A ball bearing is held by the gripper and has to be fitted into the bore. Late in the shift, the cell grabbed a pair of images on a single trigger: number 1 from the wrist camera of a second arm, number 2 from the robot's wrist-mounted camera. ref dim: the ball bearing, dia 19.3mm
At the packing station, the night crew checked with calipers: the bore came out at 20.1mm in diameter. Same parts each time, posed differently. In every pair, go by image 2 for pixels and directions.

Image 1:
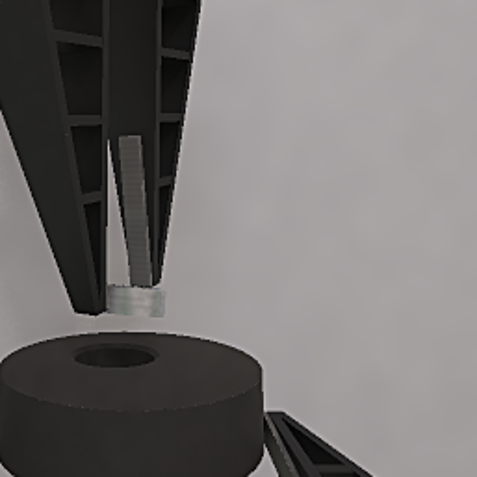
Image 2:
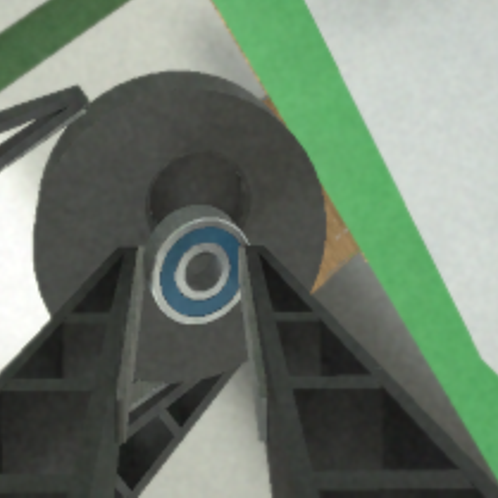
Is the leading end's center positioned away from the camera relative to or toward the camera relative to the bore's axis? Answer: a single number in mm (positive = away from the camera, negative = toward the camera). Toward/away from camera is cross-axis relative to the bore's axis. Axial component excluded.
3.8
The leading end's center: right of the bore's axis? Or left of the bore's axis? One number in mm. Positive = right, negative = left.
-4.4
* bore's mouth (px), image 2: x=198, y=202

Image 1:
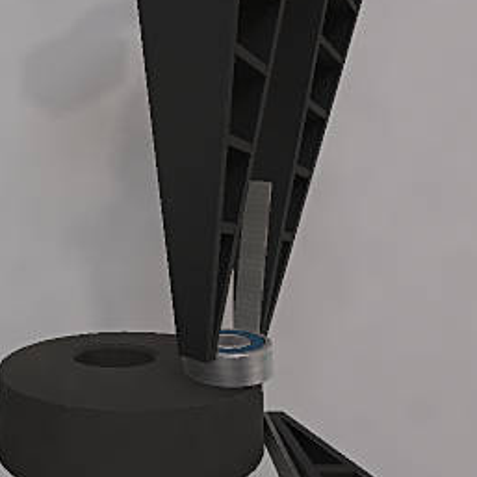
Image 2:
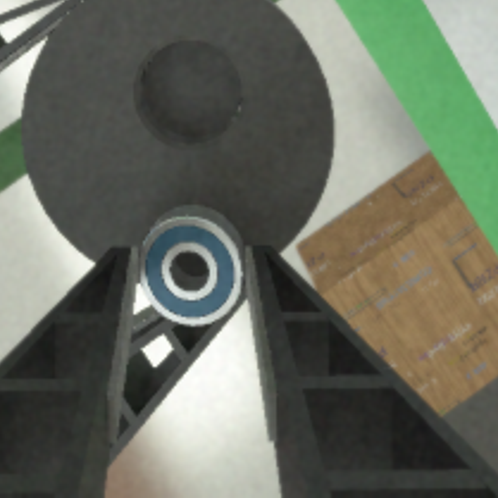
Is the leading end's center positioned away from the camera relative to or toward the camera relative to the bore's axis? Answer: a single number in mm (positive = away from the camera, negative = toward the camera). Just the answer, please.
28.9
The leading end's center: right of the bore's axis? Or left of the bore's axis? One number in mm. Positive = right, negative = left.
9.3
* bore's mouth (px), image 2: x=189, y=92

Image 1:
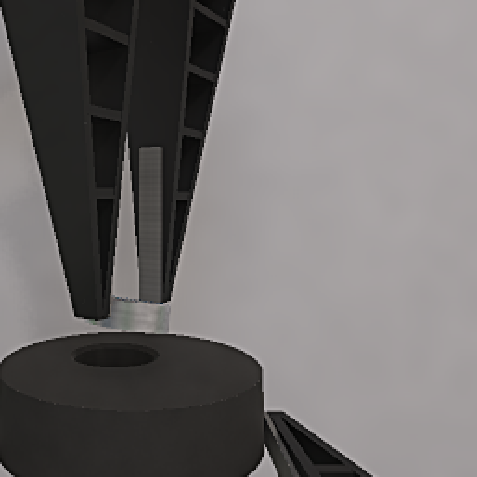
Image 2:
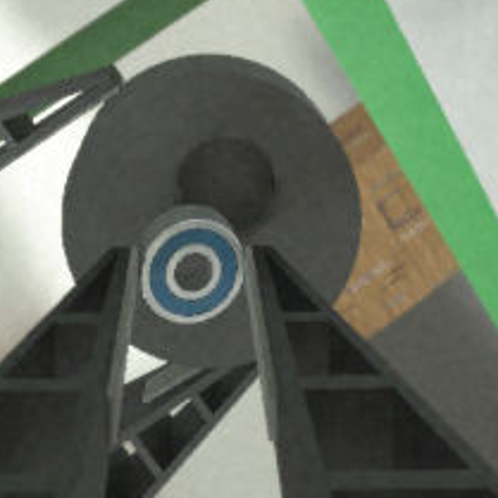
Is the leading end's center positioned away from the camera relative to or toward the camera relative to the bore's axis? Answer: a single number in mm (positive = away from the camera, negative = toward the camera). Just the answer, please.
8.6
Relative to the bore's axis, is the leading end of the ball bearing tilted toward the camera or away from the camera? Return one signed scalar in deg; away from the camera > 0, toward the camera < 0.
-2
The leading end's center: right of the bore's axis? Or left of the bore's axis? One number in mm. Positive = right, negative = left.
-8.3
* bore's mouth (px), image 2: x=226, y=187
